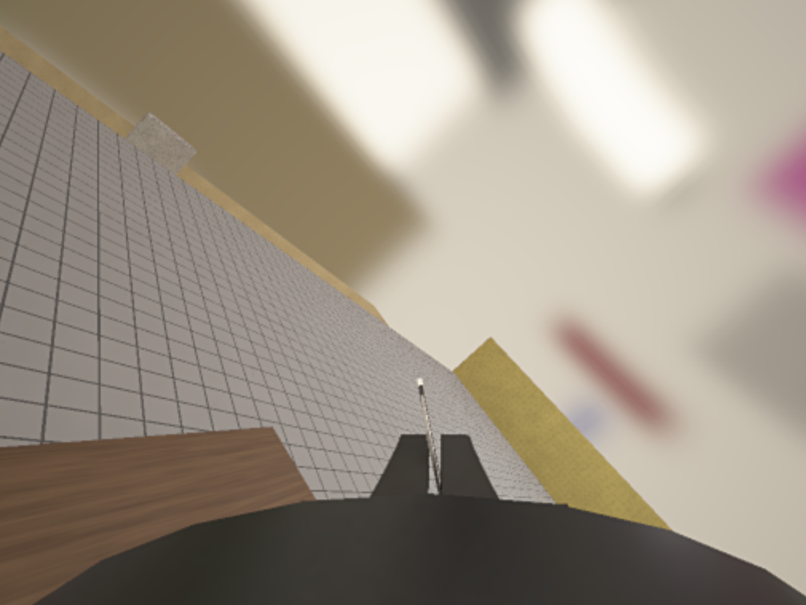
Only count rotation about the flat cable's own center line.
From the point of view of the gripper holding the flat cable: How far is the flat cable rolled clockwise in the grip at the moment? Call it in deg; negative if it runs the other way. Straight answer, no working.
-10
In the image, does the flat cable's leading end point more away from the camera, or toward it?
away
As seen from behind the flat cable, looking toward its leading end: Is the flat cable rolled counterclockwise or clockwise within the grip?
counterclockwise
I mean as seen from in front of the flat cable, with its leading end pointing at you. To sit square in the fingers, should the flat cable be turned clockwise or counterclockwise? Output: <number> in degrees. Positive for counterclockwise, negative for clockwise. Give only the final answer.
10
